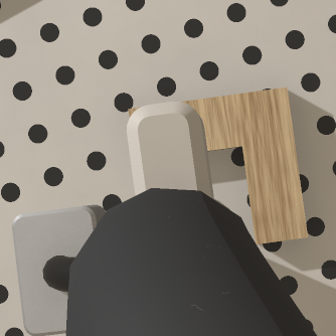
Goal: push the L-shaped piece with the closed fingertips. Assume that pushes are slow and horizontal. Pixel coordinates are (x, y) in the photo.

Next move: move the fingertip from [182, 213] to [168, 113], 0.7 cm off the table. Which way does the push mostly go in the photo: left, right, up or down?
up

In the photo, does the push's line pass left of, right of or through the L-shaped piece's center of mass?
Left of it

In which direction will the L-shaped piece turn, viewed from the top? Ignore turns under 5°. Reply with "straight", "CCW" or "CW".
CW
